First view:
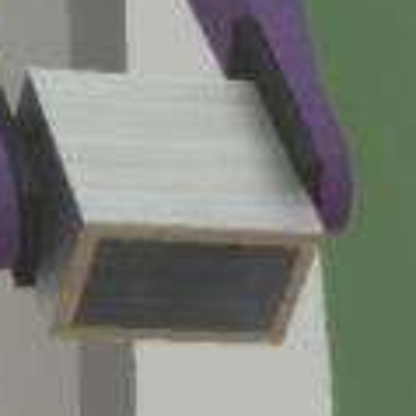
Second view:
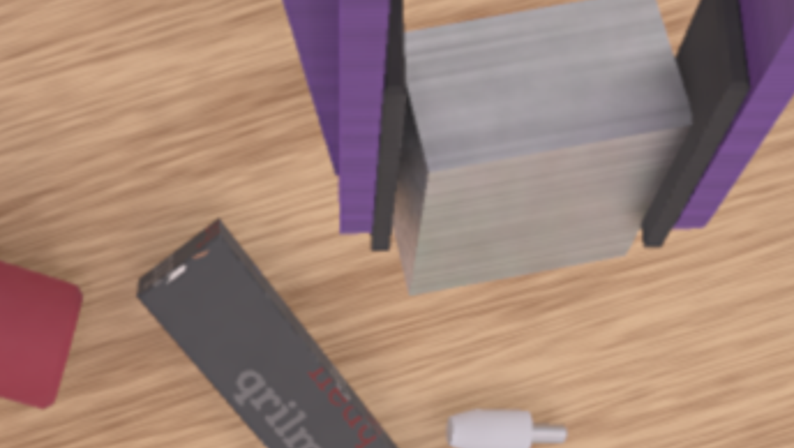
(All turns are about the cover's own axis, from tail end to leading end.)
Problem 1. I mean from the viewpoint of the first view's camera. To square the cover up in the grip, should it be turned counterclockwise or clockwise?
Counterclockwise
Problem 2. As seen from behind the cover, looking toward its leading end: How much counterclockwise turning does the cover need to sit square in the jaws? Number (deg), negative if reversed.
-11
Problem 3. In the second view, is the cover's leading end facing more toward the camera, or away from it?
Away
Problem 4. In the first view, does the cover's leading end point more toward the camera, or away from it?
Toward
